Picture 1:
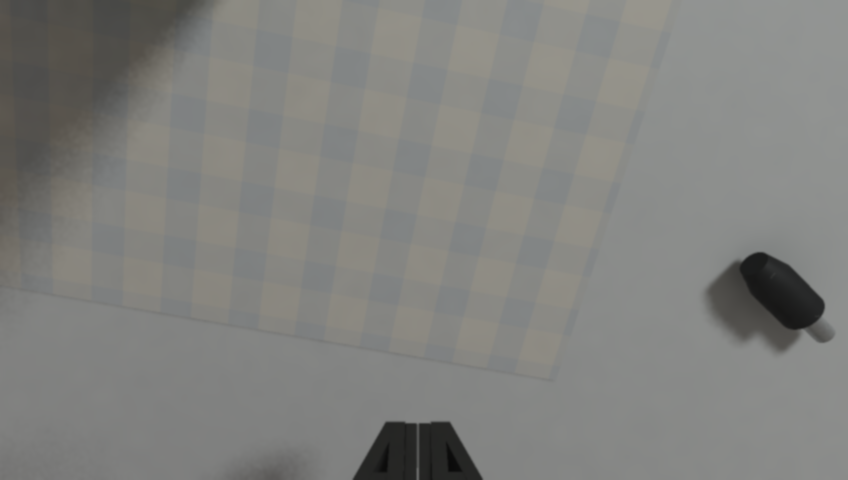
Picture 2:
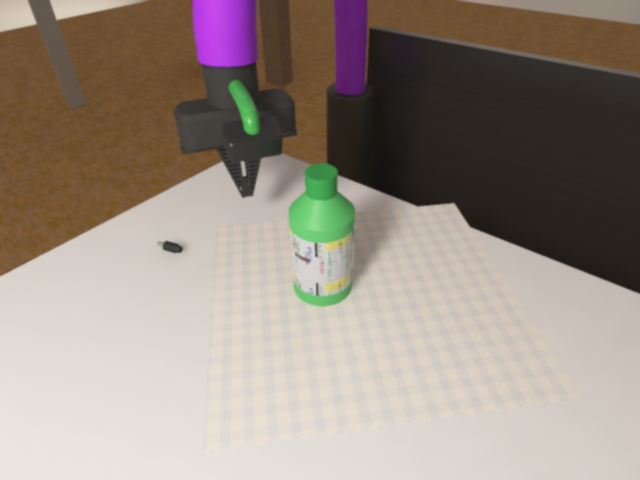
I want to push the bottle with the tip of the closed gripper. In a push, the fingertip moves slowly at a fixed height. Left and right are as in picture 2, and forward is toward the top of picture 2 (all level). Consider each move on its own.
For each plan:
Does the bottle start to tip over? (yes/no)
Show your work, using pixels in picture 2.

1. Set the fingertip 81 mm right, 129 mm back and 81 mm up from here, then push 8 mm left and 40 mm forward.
Center of mass: (322, 243)
Path: (316, 197) to (307, 172)
The push is 128 mm up, and the edge of the base is 30 mm past the center of mass.
Tipping takes table friction over about 0.2, and most tables have more.
Answer: yes

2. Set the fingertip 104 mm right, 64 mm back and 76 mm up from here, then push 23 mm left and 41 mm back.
Center of mass: (322, 243)
Path: (341, 163) to (316, 187)
The push is 123 mm up, and the edge of the base is 30 mm past the center of mass.
Tipping takes table friction over about 0.2, and most tables have more.
Answer: yes
